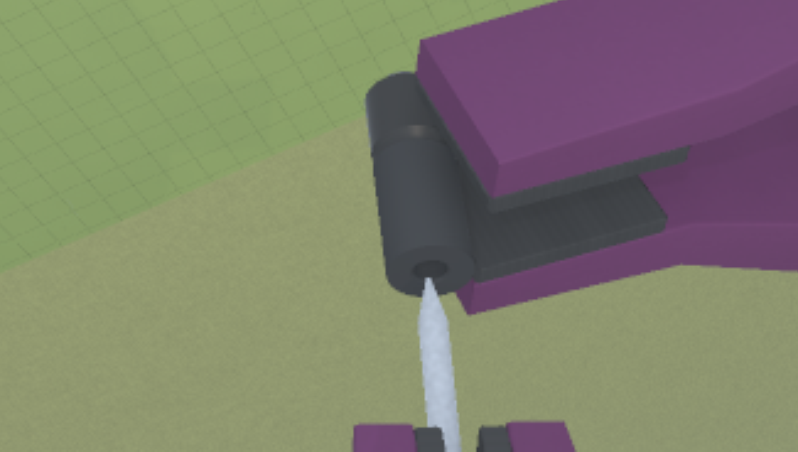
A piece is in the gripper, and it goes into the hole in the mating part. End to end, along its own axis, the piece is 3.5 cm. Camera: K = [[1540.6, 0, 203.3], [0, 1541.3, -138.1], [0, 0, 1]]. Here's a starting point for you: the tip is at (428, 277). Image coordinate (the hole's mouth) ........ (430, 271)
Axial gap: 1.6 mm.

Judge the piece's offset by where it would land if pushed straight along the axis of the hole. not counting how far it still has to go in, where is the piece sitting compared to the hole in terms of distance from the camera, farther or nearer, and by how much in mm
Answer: nearer, 1 mm
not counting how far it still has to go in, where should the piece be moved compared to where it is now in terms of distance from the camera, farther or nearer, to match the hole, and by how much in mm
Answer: farther, 1 mm
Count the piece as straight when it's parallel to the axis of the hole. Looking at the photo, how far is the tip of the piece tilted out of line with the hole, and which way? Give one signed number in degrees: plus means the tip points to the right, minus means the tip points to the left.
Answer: 3°
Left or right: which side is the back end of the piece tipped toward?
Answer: Left
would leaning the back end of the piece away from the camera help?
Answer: no
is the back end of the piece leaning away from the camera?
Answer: yes
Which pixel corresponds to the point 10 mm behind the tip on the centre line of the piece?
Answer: (438, 383)
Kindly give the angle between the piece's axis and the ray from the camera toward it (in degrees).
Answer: 73
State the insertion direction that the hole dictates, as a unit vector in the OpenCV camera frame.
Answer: [-0.02, -0.65, 0.76]
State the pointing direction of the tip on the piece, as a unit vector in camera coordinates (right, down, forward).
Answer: [-0.02, -0.84, 0.54]
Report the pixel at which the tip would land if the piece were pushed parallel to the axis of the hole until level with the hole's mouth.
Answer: (426, 263)
